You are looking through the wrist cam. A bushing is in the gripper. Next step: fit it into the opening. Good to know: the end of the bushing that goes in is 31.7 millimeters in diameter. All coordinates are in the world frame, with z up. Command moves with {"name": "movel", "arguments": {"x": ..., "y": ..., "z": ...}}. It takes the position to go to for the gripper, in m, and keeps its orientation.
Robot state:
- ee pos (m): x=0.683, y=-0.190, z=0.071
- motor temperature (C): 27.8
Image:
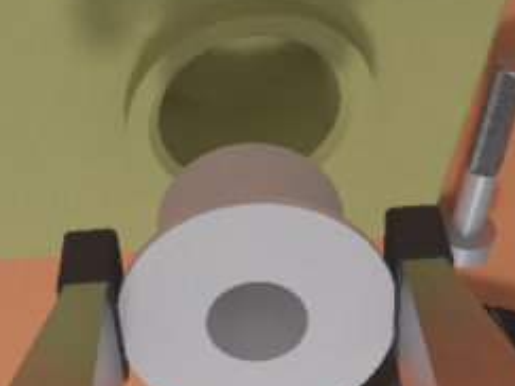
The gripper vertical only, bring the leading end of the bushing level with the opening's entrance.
{"name": "movel", "arguments": {"x": 0.683, "y": -0.190, "z": 0.047}}
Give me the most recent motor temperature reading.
27.8 C
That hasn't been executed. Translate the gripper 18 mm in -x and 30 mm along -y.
{"name": "movel", "arguments": {"x": 0.665, "y": -0.220, "z": 0.071}}
